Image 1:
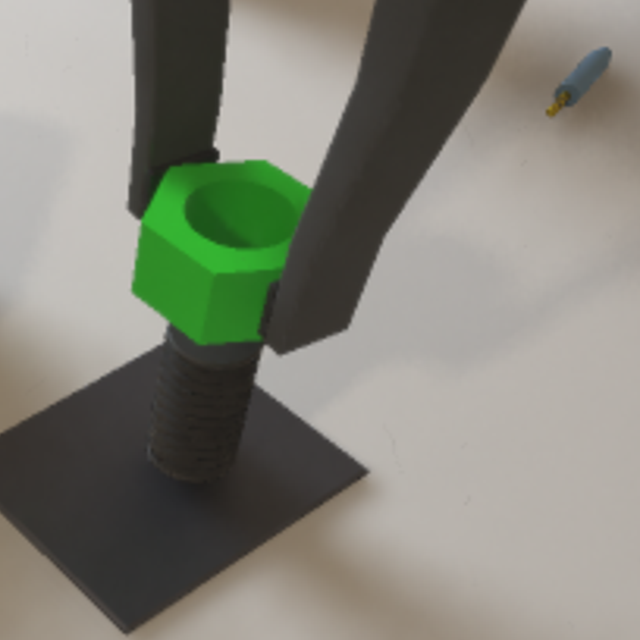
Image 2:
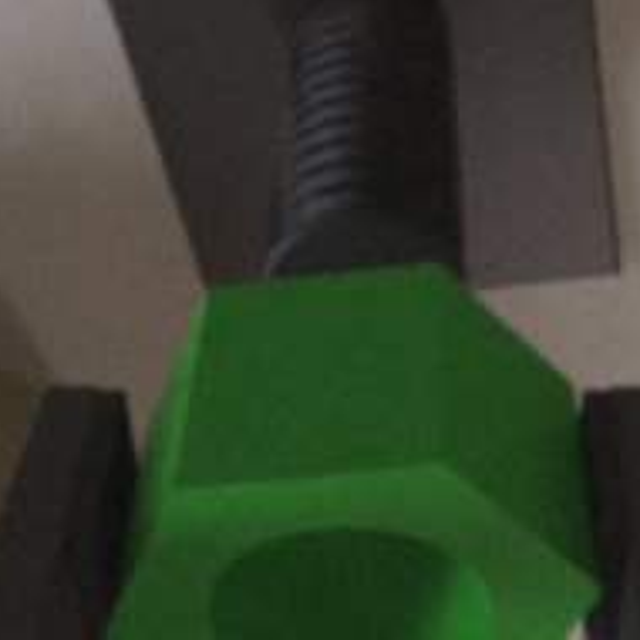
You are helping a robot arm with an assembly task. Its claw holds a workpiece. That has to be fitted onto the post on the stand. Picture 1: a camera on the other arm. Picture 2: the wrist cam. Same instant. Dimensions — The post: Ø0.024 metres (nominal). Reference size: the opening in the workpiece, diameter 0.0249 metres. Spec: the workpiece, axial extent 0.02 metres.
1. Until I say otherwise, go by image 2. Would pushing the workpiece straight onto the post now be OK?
Yes. It's lined up and straight, so slide it straight on.
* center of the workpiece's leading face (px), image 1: [225, 285]
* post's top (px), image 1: [215, 332]
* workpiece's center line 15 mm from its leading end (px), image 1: [236, 233]
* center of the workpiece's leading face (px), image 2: [357, 404]
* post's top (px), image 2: [363, 291]
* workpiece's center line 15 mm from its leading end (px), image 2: [351, 551]
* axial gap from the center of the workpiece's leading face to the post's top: 14 mm
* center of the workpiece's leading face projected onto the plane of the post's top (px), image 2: [361, 291]
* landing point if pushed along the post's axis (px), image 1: [215, 331]
